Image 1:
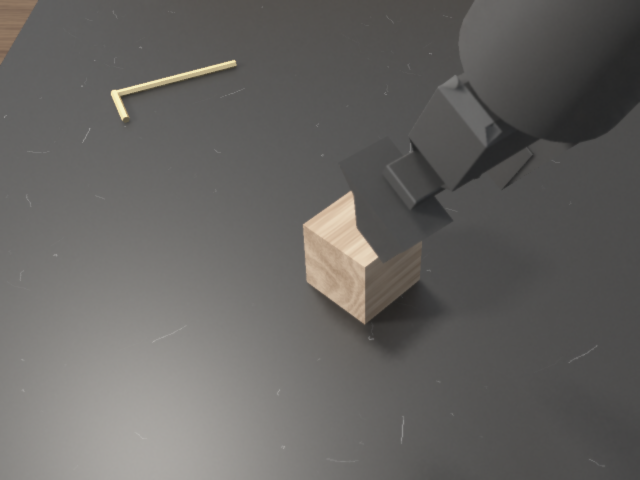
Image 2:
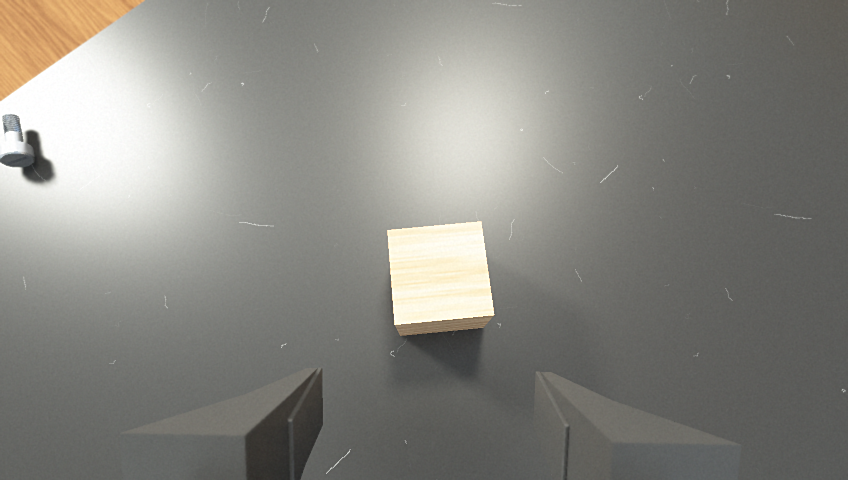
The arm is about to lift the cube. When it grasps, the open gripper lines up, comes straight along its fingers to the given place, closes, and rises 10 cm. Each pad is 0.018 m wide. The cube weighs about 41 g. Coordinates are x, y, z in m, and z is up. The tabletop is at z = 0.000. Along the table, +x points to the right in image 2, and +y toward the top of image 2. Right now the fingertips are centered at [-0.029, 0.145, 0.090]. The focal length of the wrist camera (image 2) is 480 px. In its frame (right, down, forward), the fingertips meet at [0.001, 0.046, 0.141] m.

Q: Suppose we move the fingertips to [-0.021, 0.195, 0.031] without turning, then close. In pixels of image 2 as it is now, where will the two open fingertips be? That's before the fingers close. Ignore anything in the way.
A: [375, 276] and [515, 278]

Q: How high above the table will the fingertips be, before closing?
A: 0.031 m

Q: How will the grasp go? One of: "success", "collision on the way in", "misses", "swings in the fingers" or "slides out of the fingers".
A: success
